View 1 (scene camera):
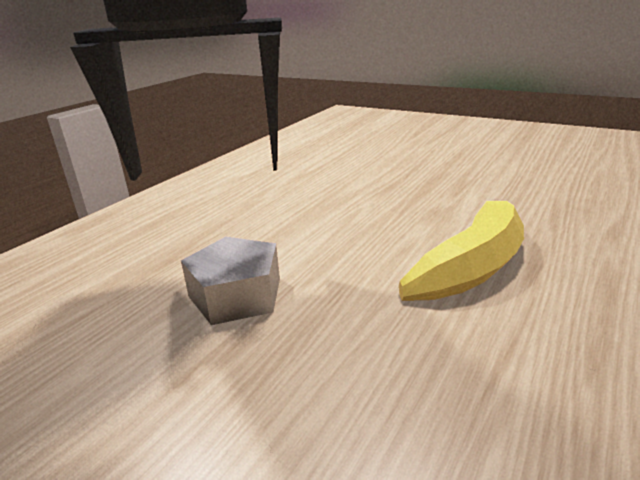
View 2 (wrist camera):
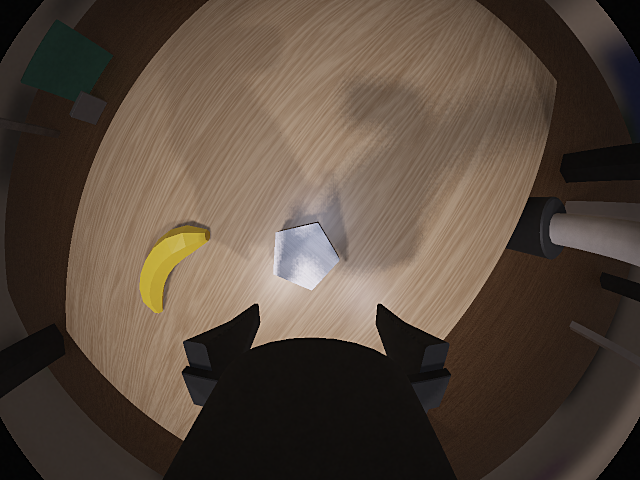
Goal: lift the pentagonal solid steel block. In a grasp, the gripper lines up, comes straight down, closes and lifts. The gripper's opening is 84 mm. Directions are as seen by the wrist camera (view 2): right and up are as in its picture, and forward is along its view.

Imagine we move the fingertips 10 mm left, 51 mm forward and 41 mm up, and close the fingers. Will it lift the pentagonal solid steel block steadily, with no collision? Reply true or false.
true

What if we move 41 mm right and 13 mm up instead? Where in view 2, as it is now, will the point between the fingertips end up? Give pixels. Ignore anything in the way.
[375, 297]

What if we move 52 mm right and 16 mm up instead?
[390, 292]

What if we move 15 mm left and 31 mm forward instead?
[299, 303]

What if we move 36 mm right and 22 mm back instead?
[375, 325]
